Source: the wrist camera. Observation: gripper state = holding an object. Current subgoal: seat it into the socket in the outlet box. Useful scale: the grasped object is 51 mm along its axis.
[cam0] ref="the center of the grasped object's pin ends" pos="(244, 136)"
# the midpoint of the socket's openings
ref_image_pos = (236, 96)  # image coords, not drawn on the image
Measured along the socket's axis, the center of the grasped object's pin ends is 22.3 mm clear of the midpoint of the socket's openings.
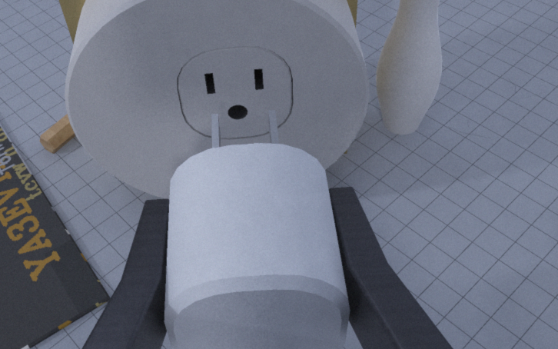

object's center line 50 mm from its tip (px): (258, 336)
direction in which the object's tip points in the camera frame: [-0.03, -0.73, 0.68]
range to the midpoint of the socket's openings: 16.9 cm

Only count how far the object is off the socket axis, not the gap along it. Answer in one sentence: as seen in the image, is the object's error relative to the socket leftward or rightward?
Its error is rightward.

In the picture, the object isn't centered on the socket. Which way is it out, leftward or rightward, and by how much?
Rightward, 2 mm
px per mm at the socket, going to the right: 3.8
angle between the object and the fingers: 15 deg
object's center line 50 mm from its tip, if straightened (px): (258, 336)

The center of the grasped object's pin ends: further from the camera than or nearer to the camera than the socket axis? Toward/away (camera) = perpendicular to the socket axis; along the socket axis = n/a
nearer

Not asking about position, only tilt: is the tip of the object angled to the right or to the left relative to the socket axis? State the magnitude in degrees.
0 deg
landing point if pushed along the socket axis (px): (240, 74)
